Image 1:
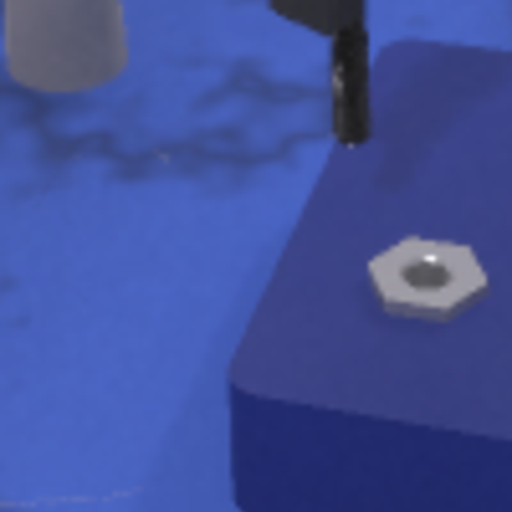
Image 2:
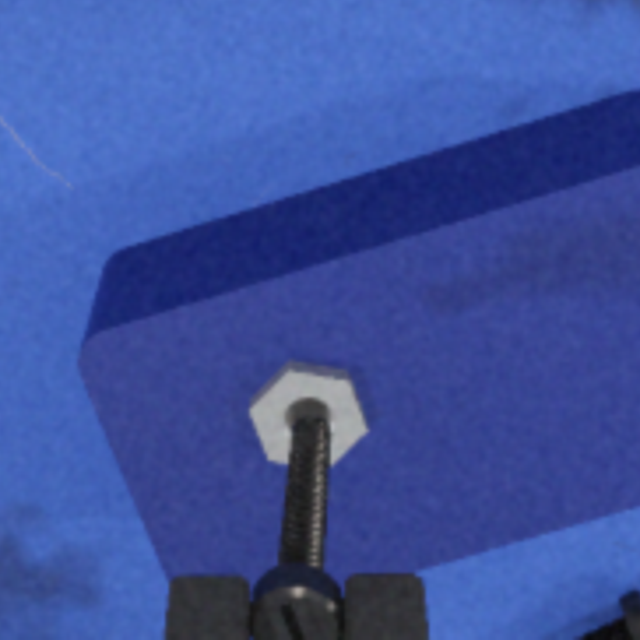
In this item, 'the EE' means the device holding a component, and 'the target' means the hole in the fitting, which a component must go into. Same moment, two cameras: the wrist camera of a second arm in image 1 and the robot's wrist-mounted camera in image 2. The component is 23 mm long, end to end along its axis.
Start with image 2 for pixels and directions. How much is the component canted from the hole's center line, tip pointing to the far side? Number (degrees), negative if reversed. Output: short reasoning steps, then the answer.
If it were straight, the component would be seen about 38° from end-on
It's seen about 38° from end-on
Its rear end leans 38 - 38 = 0°
=> 0
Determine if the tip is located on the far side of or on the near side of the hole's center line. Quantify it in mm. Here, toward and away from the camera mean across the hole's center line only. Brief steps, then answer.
Image 2: tip at (311, 431), hole at (308, 421)
Image 1: tip at (352, 135), hole at (427, 272)
Let g be the gap along the axis, d the offset away from image 2's camera, and s the offset to the right in image 2
s ≈ 0.3 mm
In image 2 it looks 0.9 mm out along the axis: 0.61 g + 0.79 d = 0.9
In image 1 it looks 14.0 mm out along the axis: 0.81 g - 0.3 d + 0.51 s = 14.0
Solving: g = 13.6 mm, d = -9.4 mm
=> Near side, 9.4 mm
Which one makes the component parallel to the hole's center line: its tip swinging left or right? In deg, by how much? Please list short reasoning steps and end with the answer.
Tip at (311, 431)
20 mm back along its center line: (297, 600)
If it were straight, that would be at (313, 600)
The difference has a component of 15.8 px left
At about 12.39 px/mm, that's 15.8 / 12.39 = 1.3 mm
Its rear end leans asin(1.3 / 20) = 4° that way, so its tip points right
=> Left, 4°
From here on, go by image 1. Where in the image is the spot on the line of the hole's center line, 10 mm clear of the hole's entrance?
(429, 194)
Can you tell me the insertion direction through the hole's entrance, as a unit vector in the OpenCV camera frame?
[0.03, 0.86, 0.51]
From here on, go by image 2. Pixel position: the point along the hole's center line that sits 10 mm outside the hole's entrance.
(309, 488)
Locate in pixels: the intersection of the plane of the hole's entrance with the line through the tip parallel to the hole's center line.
(310, 343)
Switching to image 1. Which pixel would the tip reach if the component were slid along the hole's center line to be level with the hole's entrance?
(352, 242)
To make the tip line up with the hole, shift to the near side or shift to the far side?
Near side
